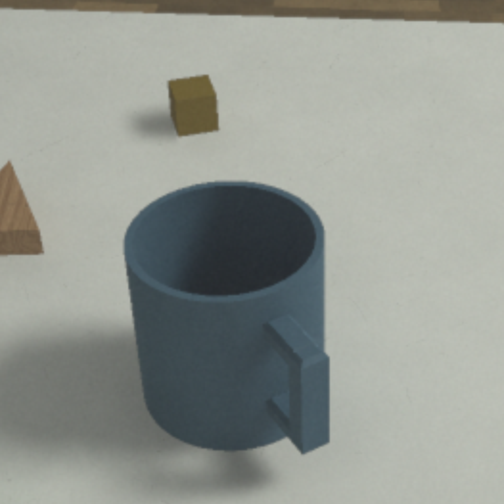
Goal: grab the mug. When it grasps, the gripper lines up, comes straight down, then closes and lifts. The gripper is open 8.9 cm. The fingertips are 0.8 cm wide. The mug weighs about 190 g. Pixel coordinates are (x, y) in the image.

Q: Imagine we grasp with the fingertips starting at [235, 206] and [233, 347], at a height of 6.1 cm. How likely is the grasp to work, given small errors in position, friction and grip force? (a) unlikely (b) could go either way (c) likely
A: c
